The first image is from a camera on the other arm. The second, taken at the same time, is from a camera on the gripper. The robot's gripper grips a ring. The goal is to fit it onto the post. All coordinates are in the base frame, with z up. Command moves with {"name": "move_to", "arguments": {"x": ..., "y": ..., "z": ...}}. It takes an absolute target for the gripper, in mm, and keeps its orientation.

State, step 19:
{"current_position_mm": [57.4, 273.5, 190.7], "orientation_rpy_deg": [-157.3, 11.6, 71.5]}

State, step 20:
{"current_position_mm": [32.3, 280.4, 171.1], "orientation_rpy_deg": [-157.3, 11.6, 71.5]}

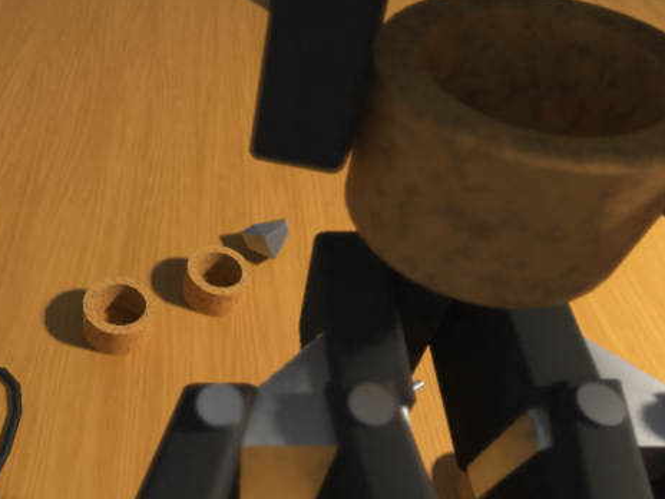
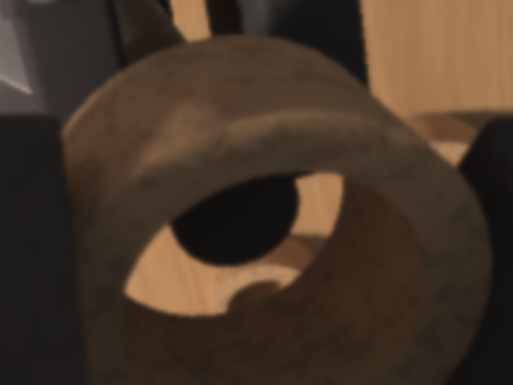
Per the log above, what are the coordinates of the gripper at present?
[32.3, 280.4, 171.1]
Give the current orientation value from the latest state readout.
[-157.3, 11.6, 71.5]
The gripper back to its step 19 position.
{"name": "move_to", "arguments": {"x": 57.4, "y": 273.5, "z": 190.7}}
